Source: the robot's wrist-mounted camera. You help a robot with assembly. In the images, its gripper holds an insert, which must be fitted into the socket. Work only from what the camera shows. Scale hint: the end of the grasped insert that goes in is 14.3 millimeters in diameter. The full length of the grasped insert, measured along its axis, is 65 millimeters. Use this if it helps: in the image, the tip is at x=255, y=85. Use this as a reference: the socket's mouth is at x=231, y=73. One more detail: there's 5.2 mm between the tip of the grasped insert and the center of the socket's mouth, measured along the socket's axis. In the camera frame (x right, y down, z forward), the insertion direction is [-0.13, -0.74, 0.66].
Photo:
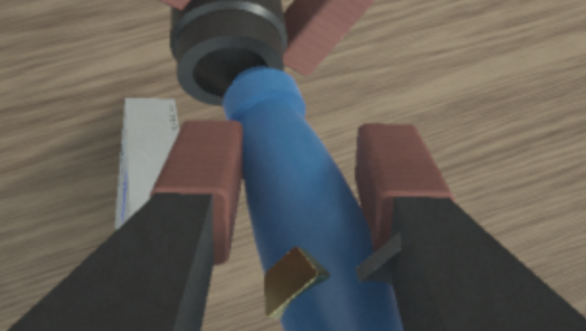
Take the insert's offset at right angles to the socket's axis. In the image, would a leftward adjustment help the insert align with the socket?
Yes

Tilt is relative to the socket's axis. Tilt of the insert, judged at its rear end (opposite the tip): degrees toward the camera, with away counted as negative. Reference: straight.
5°

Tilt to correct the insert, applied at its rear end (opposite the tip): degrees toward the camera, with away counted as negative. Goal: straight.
-5°

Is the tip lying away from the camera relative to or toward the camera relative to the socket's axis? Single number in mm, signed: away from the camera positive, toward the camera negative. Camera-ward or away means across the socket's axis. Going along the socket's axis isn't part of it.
-2

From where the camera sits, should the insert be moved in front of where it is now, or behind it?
behind

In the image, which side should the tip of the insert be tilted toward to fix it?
Right

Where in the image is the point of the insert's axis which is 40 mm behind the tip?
x=326, y=273

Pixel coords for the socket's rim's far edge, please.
x=233, y=97

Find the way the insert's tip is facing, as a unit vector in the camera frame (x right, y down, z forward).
[-0.31, -0.65, 0.70]

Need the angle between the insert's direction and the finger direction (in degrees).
30 degrees

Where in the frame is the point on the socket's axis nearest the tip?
x=232, y=93

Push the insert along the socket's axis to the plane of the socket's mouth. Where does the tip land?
x=253, y=65

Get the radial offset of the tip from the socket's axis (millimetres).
5 mm
